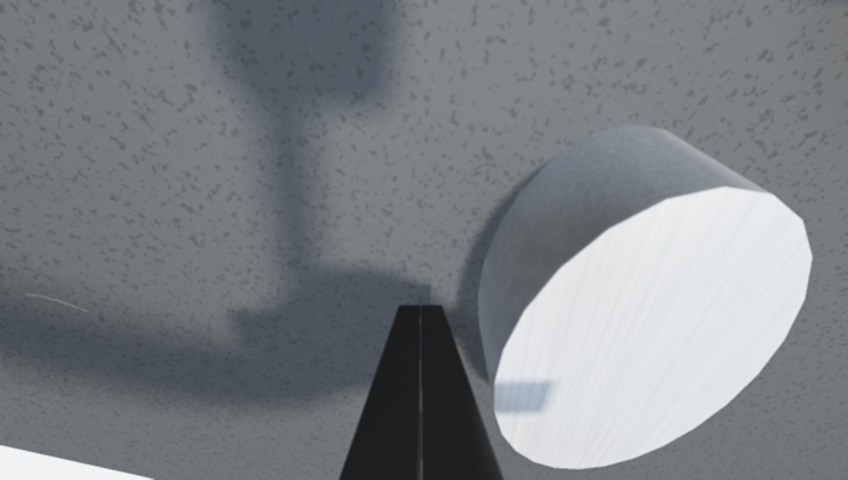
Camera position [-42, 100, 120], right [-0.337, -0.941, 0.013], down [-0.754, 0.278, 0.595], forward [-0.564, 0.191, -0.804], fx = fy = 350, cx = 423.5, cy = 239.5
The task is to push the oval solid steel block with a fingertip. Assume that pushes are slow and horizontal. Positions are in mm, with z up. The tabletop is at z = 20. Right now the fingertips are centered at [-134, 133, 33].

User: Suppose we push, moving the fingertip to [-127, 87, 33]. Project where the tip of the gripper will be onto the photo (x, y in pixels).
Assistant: [544, 268]

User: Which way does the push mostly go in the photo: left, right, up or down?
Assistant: right

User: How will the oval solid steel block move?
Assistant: It slides, and turns clockwise by about 20° (seen from above).

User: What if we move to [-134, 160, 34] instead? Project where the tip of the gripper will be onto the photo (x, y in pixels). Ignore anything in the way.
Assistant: [354, 334]
